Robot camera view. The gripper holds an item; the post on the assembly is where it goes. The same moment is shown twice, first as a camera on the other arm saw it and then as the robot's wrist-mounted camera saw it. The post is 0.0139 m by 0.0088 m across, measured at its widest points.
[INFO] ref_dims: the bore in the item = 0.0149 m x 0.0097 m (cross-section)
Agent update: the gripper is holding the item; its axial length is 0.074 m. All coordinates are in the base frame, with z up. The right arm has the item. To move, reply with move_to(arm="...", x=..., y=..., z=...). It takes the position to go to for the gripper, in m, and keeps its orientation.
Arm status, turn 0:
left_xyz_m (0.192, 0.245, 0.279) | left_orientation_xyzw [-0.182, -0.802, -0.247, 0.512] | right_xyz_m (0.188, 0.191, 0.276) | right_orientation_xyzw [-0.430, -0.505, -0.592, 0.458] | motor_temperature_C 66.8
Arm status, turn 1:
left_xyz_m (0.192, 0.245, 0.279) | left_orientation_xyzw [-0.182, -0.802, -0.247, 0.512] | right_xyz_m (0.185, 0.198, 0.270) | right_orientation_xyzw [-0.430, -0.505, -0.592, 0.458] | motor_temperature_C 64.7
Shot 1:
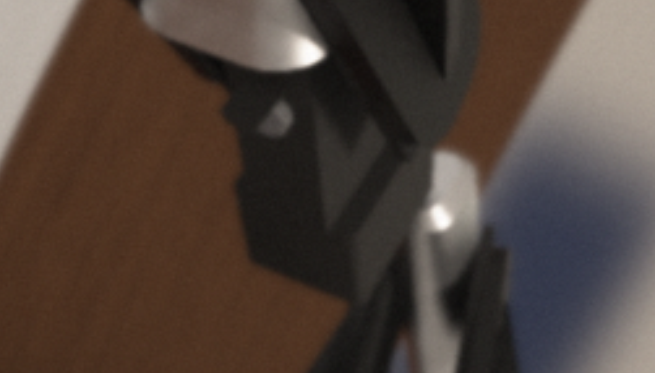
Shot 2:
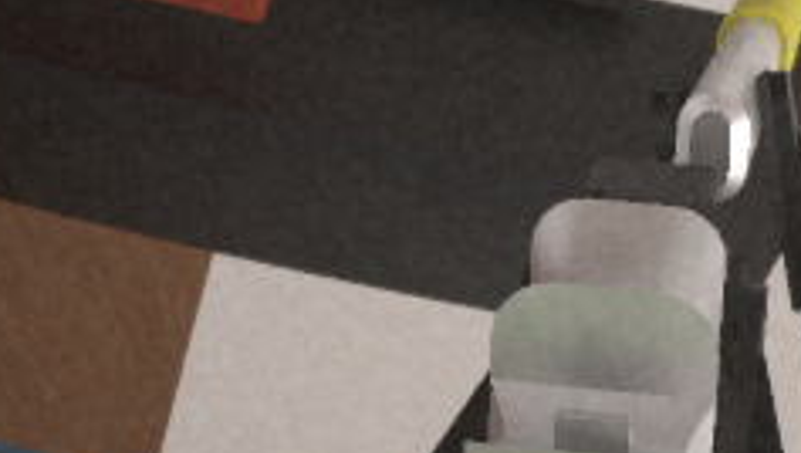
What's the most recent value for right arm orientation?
[-0.430, -0.505, -0.592, 0.458]
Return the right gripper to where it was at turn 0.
move_to(arm="right", x=0.188, y=0.191, z=0.276)
